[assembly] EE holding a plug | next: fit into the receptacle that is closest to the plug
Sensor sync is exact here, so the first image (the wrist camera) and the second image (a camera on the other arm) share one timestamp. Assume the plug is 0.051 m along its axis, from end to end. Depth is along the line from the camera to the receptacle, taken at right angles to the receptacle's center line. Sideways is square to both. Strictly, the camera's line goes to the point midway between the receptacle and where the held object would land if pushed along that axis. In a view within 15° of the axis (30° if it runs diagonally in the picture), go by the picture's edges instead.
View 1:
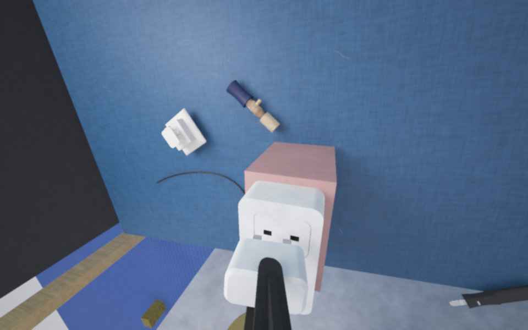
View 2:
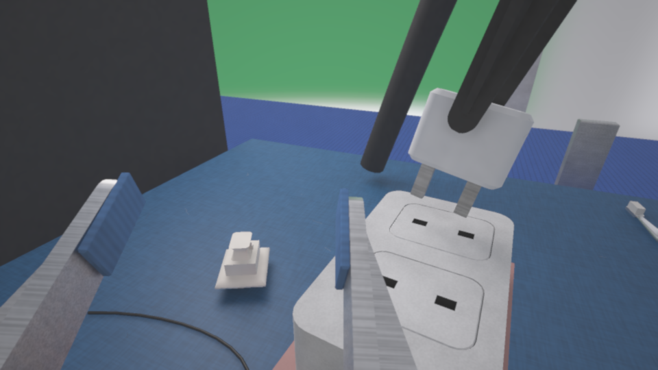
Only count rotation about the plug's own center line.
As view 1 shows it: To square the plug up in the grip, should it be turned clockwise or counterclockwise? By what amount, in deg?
10° clockwise
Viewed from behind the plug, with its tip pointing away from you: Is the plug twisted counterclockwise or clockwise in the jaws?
Counterclockwise
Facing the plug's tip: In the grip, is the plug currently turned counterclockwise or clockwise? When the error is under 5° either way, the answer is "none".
Clockwise
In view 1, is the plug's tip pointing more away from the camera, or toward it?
Away
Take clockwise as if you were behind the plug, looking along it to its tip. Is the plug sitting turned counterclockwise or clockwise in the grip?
Counterclockwise
